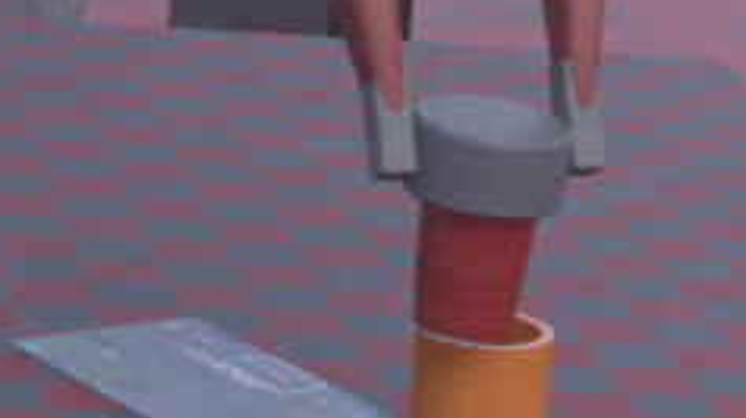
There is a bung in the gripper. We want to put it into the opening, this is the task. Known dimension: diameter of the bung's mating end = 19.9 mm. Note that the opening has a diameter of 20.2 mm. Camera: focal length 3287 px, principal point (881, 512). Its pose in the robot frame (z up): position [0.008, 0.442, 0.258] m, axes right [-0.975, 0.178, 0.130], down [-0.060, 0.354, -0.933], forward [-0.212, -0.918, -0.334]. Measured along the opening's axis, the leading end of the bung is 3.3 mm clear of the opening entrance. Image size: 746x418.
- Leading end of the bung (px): (462, 324)
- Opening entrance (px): (485, 327)
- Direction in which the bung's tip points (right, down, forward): [-0.18, 0.91, 0.36]
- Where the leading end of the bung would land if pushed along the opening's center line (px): (460, 342)

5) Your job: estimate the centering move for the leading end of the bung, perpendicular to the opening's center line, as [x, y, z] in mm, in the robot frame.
[-5.0, -9.8, 0.0]

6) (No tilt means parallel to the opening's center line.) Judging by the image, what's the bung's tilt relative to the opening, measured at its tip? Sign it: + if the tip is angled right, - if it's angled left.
-3.0°

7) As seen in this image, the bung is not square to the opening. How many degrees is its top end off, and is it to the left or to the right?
3.0 degrees, to the right

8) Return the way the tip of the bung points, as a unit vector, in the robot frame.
[0.05, -0.05, -1.00]

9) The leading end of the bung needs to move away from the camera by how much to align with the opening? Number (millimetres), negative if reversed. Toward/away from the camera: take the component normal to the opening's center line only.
+10.2

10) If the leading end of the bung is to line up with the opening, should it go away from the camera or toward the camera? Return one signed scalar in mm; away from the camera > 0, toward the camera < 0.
+10.2

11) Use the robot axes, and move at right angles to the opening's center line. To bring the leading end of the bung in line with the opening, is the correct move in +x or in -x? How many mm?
-x, 5.0 mm

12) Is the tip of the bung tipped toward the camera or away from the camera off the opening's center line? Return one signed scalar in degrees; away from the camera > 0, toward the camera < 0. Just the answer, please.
+2.3

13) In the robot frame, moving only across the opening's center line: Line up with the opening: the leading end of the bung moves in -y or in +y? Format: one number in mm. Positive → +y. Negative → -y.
-9.8
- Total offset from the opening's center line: 11.0 mm
